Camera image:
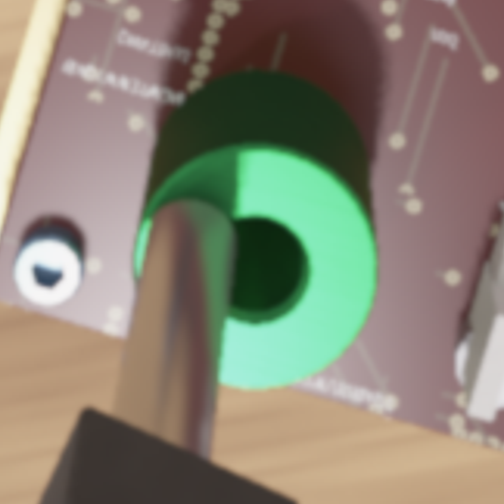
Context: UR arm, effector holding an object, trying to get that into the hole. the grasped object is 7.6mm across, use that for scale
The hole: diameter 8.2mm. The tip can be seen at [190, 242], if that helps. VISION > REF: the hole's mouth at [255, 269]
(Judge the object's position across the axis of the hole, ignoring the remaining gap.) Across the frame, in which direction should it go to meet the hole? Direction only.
right
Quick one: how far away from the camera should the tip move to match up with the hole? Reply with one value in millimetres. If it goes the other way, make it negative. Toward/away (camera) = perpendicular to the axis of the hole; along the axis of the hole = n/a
2.2
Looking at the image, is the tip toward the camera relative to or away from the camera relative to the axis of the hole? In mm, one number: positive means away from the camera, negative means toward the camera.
-2.2
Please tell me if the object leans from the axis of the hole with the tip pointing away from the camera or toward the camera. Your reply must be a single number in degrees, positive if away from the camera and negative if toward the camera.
-6
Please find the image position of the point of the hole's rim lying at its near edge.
[259, 221]
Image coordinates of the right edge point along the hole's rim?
[303, 274]
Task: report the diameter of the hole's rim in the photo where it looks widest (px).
98
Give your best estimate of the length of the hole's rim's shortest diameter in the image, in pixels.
96
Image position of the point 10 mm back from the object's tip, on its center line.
[175, 335]
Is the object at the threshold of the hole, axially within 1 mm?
yes
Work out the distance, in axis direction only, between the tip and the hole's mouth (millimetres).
0.6
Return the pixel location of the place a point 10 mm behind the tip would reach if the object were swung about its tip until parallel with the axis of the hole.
[180, 322]
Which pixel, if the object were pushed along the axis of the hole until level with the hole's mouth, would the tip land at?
[190, 238]
